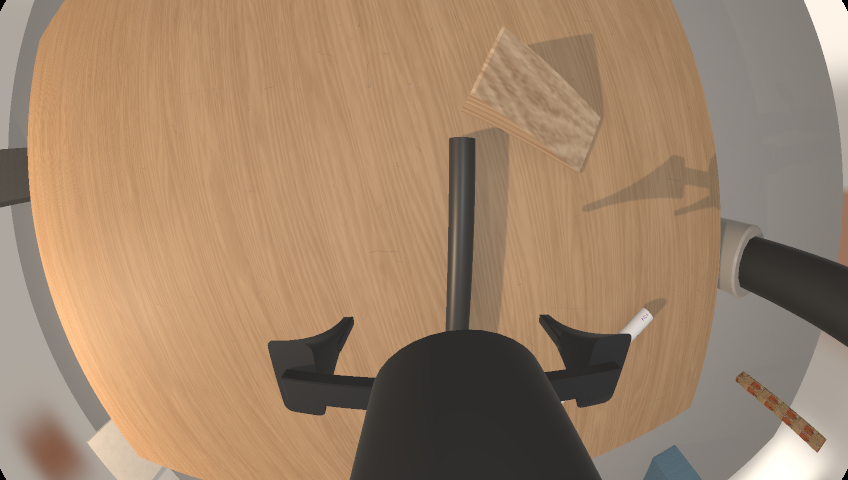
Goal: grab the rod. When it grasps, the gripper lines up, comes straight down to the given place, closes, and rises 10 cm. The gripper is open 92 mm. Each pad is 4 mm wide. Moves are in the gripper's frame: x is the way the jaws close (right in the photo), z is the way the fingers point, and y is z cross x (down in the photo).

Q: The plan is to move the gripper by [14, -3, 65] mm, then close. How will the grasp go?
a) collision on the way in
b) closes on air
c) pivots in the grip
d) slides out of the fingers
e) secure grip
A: b
